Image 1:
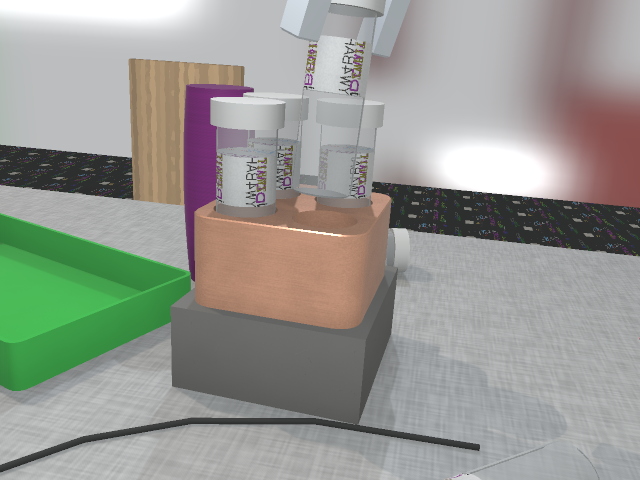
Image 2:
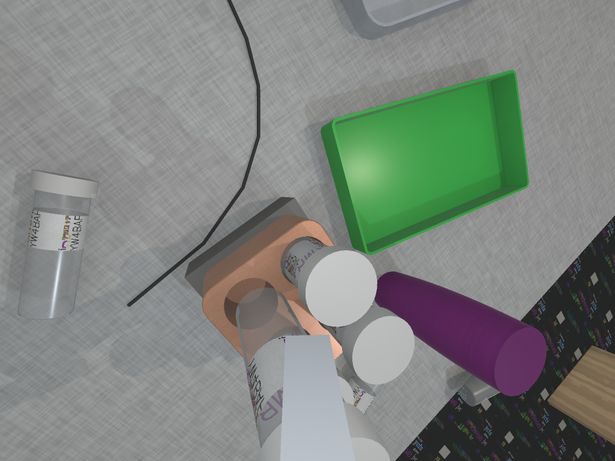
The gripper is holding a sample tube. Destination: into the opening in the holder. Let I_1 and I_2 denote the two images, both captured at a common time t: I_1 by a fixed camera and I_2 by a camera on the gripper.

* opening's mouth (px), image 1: (324, 219)
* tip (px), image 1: (320, 192)
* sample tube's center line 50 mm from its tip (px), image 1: (335, 82)
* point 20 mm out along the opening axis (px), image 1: (327, 176)
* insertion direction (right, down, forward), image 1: [-0.06, 0.95, 0.30]
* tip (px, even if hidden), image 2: (262, 311)
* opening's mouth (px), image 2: (251, 303)
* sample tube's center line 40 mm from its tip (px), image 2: (280, 359)
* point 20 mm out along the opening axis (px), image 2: (257, 318)
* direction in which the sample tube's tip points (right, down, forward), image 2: [-0.33, -0.23, 0.92]
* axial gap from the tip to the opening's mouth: 12 mm
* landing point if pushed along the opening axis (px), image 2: (259, 303)
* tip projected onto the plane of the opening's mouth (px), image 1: (319, 216)

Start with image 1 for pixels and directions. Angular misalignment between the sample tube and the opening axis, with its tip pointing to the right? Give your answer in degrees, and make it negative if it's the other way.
-4

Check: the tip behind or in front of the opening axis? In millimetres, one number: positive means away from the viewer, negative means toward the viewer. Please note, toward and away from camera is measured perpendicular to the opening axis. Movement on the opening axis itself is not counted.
3

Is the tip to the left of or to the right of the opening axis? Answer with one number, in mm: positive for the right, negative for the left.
-3

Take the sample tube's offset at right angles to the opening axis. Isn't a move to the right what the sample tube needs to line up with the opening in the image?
Yes

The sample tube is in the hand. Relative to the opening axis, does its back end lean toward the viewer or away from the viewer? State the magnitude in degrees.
away, 5°

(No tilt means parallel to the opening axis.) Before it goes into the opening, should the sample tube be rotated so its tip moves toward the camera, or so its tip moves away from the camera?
It should be rotated so its tip moves away from the camera.
